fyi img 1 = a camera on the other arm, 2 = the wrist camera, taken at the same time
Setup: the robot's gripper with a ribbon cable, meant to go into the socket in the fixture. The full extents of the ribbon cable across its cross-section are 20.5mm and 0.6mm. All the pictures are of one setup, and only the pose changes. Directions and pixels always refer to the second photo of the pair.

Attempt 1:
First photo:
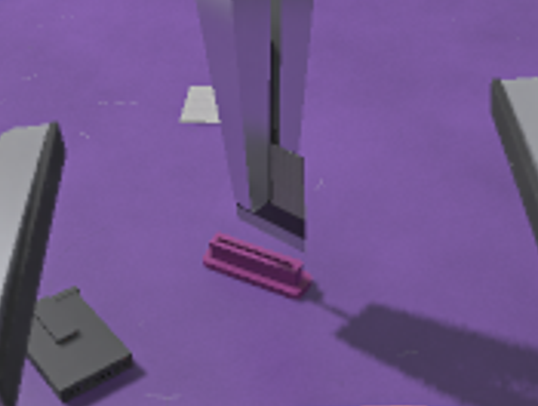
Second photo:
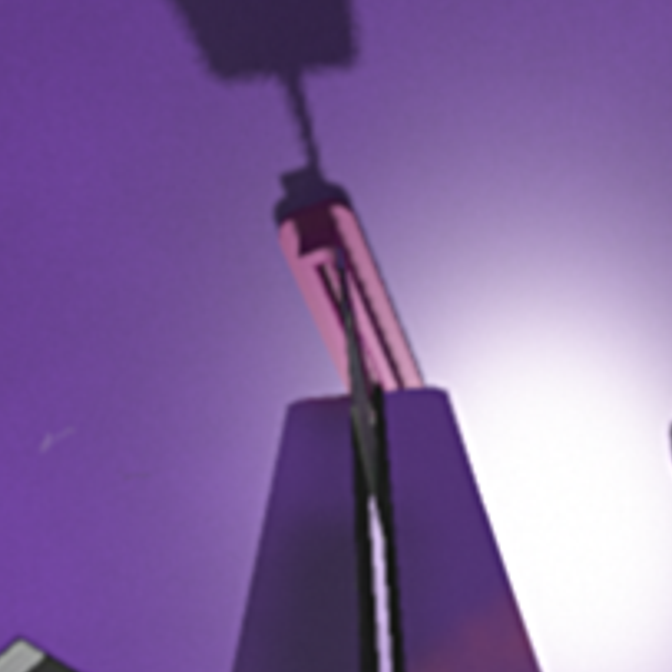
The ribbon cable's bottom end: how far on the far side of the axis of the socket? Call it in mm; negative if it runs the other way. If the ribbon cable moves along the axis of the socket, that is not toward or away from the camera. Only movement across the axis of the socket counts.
-6.4

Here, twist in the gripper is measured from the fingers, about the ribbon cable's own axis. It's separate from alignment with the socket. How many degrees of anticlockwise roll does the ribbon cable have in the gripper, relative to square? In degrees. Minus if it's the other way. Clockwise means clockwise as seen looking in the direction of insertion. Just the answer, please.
+5

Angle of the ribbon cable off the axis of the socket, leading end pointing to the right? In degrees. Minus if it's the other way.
-1
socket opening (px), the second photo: (358, 346)

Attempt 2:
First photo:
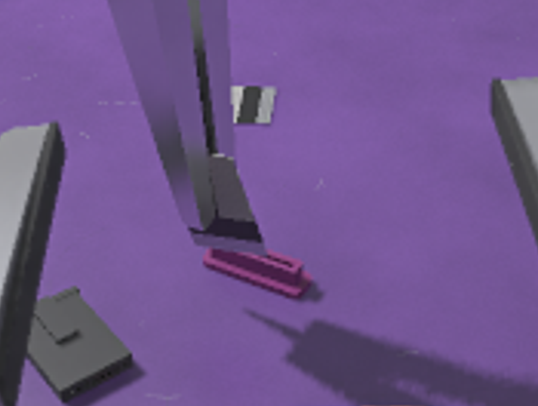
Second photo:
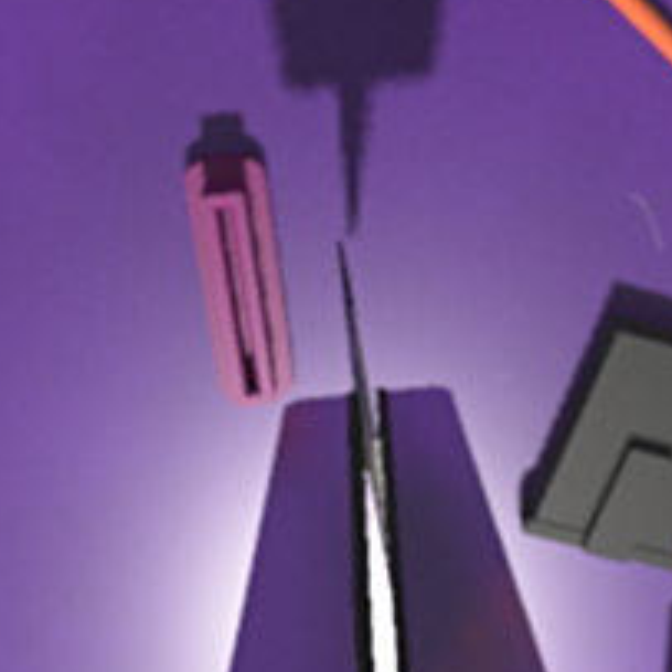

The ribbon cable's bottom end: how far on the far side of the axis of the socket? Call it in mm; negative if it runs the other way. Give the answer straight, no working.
-2.9

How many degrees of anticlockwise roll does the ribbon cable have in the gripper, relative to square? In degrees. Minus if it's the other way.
-1

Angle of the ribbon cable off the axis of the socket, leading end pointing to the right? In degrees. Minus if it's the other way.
-7
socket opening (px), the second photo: (238, 305)

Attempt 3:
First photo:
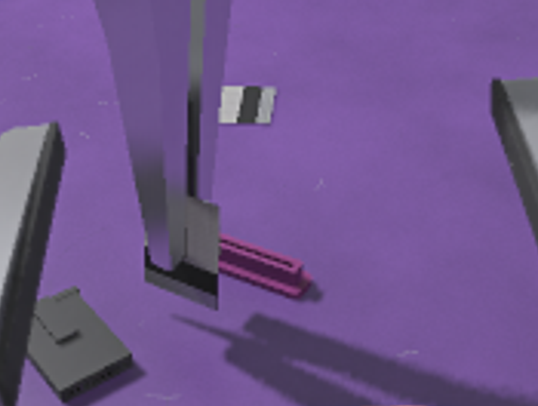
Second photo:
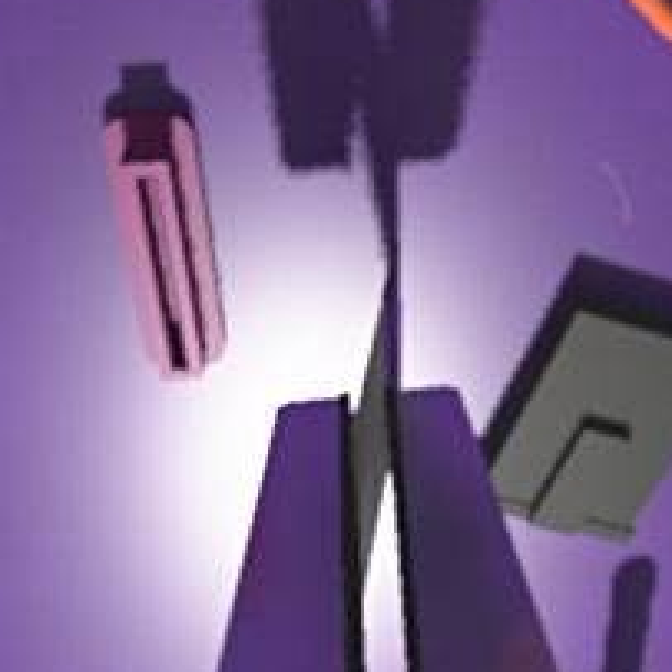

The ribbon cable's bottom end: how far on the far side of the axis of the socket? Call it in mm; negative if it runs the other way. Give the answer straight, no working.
+4.7

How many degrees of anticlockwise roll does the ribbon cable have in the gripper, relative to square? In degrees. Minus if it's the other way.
-4

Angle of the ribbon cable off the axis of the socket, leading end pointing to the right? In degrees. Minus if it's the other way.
+10
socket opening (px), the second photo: (163, 278)

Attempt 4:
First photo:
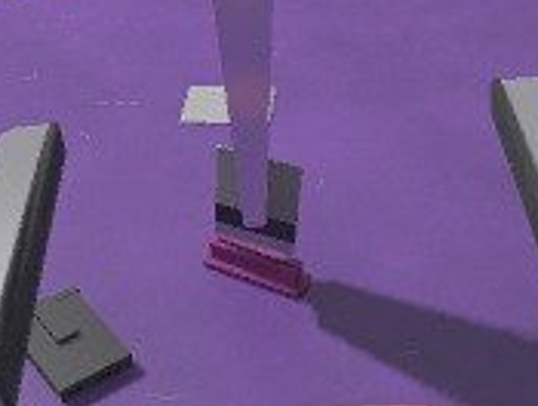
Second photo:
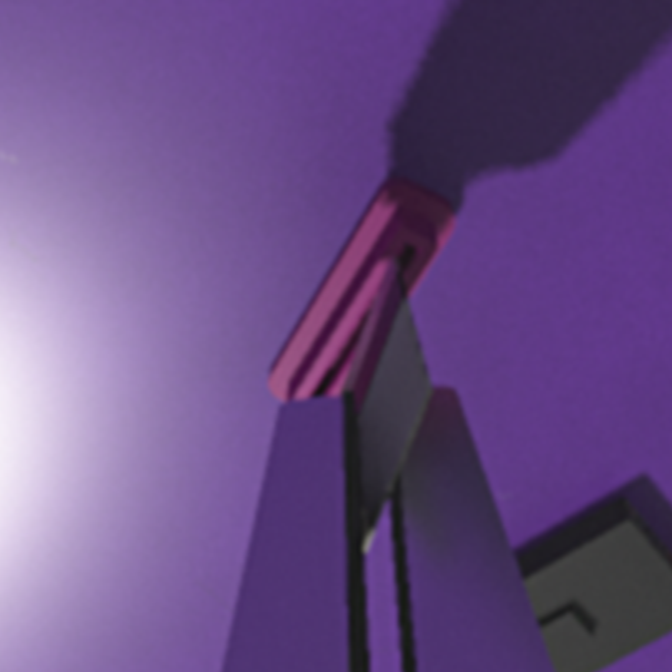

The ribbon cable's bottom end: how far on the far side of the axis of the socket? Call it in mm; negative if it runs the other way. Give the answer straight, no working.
+0.3

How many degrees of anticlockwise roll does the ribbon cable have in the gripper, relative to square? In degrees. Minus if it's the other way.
-24

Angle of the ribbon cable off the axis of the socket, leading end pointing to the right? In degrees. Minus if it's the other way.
-3
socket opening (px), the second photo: (359, 331)
